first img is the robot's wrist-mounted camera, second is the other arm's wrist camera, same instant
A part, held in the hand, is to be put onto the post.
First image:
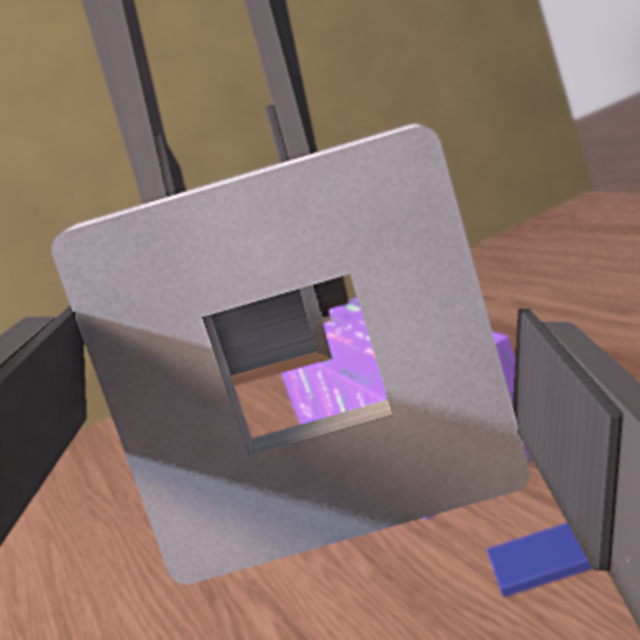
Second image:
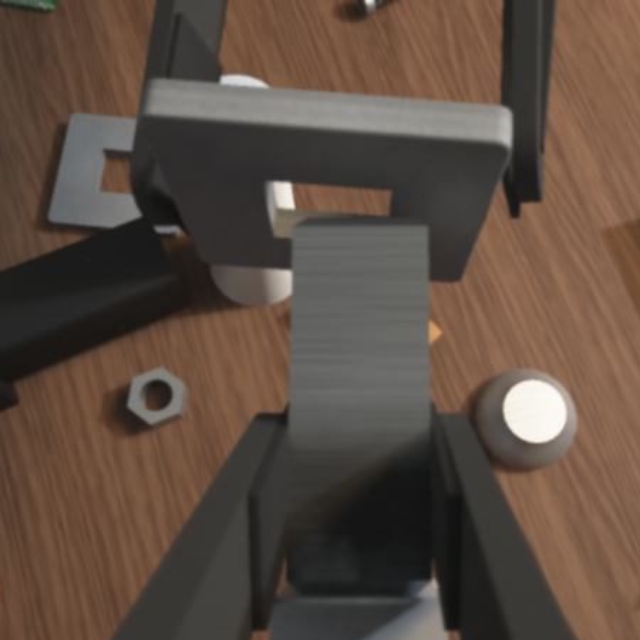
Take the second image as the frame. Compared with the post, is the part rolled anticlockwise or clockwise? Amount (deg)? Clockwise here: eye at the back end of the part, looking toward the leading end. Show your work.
Across its leading end, its midline runs from (174, 203) to (483, 227)
Matched to the post, that would run from (175, 205) to (483, 225)
So it's rolled about 2° anticlockwise
Answer: Anticlockwise, 2 deg

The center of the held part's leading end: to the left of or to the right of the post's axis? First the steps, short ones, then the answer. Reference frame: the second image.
Leading end at (329, 215), post at (361, 233)
Gap along the axis ≈ 5.1 mm
Pushed straight on, it lands at (328, 245)
Its miss has a component of 32.7 px to the left
Scale that way ≈ 6.25 px/mm
Offset = 32.7 / 6.25 = 5.2 mm
Answer: Left

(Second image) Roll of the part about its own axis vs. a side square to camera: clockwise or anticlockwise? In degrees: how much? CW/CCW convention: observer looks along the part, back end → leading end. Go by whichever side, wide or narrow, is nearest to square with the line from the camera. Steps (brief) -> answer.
Across its leading end, its midline runs from (174, 203) to (483, 227)
Square to the camera, that would run from (172, 198) to (481, 231)
So it's rolled about 4° clockwise
Answer: Clockwise, 4 deg

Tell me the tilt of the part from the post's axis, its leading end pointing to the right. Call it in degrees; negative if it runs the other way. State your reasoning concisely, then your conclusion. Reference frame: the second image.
Leading end at (329, 215)
10 mm back along its center line: (334, 162)
If it were straight, that would be at (329, 158)
The difference has a component of 4.3 px to the right
At about 5.95 px/mm, that's 4.3 / 5.95 = 0.7 mm
Its back end leans asin(0.7 / 10) = 4° that way, so its leading end points to the left
Answer: -4

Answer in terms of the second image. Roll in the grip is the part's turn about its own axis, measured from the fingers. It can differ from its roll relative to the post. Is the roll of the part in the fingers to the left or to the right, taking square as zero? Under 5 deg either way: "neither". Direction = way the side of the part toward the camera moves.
Right

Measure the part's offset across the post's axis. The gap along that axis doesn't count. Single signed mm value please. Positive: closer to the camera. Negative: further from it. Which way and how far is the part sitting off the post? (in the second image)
-6.6

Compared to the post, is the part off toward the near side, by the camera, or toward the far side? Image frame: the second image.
Toward the far side, 6.6 mm.

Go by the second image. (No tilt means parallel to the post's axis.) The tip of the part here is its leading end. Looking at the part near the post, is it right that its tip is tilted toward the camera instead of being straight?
Yes

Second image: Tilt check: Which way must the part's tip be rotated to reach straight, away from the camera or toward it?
The tip must be rotated 7° away from the camera.
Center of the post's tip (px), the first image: (250, 314)
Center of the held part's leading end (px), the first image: (299, 352)
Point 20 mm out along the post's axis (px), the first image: (242, 334)
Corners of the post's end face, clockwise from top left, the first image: (182, 276), (288, 248), (316, 351), (212, 380)
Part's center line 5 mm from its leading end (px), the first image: (298, 364)
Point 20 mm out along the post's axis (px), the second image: (361, 113)
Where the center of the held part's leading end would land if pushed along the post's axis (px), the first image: (299, 346)
